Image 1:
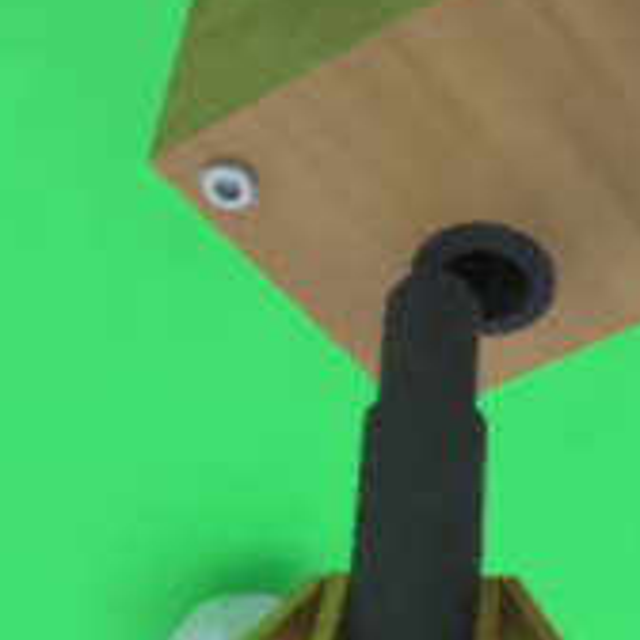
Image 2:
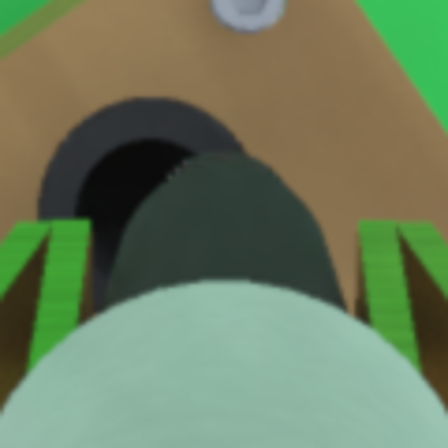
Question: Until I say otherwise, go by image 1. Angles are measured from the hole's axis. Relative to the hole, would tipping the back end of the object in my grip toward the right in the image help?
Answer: No

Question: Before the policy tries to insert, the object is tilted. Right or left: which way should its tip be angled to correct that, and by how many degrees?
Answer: Right, 2 degrees

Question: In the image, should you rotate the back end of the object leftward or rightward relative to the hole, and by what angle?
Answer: Leftward, 2°

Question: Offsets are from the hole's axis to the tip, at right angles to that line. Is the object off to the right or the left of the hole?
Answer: It's off to the left.

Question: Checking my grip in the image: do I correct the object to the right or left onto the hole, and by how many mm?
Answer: Right, 4.6 mm

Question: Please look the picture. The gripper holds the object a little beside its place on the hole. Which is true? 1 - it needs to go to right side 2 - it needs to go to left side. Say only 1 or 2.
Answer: 1

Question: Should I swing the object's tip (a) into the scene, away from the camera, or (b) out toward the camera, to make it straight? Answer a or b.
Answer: a
